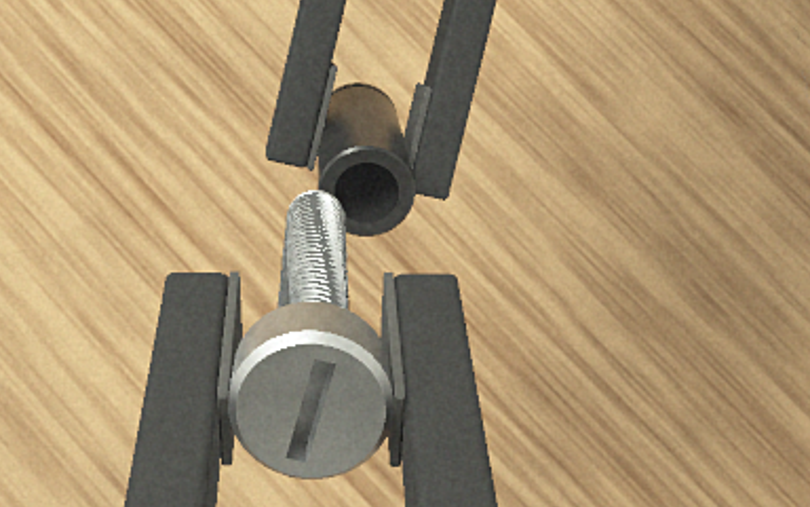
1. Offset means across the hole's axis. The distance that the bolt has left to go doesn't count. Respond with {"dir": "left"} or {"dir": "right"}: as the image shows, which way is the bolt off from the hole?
{"dir": "left"}
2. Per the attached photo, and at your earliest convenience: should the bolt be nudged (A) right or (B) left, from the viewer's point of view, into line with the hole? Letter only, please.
A
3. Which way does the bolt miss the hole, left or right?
left
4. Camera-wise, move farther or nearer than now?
Farther
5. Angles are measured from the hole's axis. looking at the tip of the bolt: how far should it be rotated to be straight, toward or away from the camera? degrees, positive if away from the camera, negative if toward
-2°
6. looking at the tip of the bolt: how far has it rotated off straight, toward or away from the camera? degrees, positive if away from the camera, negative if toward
+2°
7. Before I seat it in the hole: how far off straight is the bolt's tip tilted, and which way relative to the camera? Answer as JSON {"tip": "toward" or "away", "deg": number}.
{"tip": "away", "deg": 2}
